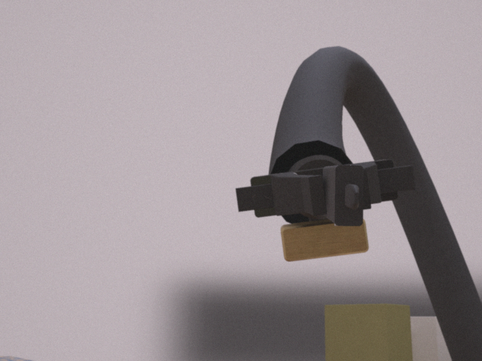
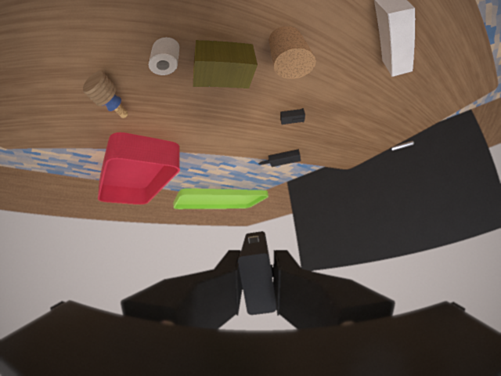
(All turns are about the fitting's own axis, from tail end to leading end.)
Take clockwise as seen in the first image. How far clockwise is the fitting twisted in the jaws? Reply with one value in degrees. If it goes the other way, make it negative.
8
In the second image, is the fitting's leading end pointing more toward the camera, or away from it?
away
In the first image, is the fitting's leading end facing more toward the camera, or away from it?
toward
